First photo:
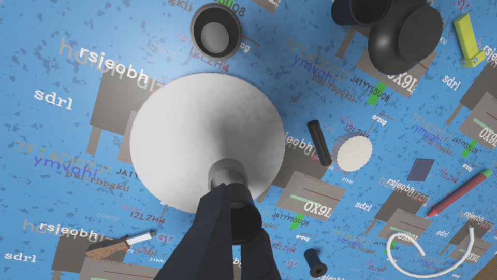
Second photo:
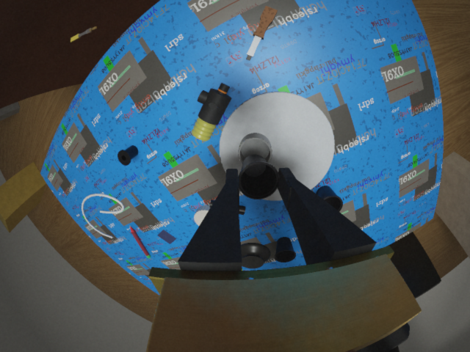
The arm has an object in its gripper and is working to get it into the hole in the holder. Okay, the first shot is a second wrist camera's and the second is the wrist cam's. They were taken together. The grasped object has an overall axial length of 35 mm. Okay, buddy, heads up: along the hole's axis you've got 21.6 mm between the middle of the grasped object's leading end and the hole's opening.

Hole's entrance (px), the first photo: (228, 185)
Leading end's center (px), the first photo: (235, 196)
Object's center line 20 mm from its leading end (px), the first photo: (235, 210)
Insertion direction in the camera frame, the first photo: [-0.18, -0.35, 0.92]
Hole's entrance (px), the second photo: (255, 153)
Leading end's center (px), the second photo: (254, 166)
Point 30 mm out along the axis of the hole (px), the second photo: (254, 165)
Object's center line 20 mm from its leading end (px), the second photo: (256, 174)
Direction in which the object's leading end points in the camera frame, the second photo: [-0.02, -0.44, 0.90]
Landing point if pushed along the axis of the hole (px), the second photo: (254, 157)
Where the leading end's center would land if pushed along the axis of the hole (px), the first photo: (232, 182)
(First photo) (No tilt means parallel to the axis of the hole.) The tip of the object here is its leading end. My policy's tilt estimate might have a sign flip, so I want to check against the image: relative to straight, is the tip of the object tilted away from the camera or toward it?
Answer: The tip is tilted away from the camera.
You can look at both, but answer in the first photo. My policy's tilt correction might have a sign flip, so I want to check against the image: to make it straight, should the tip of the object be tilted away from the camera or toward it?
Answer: The tip should be tilted toward the camera.
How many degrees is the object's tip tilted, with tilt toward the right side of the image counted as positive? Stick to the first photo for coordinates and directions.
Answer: 7°
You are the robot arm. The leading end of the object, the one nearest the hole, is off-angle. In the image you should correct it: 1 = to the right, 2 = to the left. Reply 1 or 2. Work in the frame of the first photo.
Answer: 2
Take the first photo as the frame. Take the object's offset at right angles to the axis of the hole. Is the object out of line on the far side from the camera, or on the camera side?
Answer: On the camera side, 2 mm.
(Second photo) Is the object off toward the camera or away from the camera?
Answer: away from the camera
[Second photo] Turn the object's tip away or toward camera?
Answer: toward
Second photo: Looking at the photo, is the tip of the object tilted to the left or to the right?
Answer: To the left.
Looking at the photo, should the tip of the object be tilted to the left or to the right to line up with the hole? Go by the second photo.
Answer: To the right.
